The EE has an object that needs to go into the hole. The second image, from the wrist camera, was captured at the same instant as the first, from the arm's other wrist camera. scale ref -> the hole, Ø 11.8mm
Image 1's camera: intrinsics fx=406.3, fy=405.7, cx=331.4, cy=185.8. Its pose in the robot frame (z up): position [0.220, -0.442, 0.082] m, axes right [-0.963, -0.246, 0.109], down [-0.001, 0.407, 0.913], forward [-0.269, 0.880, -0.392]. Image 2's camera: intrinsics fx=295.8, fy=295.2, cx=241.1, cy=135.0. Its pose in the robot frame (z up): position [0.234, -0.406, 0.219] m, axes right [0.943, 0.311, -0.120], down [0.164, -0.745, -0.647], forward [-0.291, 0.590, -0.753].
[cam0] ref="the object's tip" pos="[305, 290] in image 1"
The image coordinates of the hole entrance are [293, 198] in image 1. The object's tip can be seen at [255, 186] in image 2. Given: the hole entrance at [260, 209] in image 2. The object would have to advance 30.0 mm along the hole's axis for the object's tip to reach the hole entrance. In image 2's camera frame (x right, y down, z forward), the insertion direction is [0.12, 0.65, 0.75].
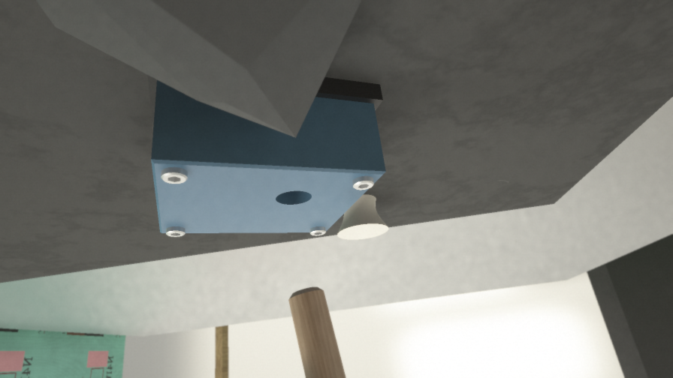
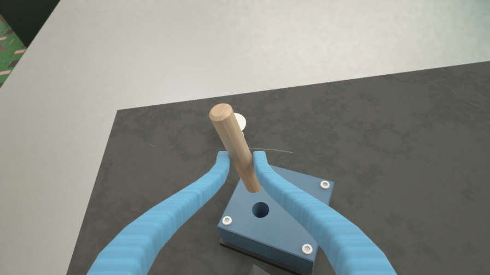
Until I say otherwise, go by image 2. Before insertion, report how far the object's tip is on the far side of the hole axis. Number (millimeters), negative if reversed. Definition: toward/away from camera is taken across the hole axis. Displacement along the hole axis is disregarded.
+0.9
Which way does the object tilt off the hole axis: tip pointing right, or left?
right
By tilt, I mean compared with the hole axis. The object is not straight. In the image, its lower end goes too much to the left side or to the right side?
right
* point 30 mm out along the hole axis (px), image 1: [301, 290]
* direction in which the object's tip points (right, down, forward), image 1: [-0.26, -0.89, 0.38]
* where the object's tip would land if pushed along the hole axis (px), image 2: [258, 208]
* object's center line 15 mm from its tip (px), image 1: [317, 342]
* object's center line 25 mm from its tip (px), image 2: [244, 163]
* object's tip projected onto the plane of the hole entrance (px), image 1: [297, 198]
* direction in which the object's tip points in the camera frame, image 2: [0.27, 0.63, 0.73]
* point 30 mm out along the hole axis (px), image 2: [256, 187]
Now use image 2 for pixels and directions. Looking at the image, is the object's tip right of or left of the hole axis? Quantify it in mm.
1.0 mm left
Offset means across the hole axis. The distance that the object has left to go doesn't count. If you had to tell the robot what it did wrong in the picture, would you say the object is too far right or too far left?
I'd say it's too far left.
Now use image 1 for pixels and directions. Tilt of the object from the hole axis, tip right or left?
left
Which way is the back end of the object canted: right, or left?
It's canted right.
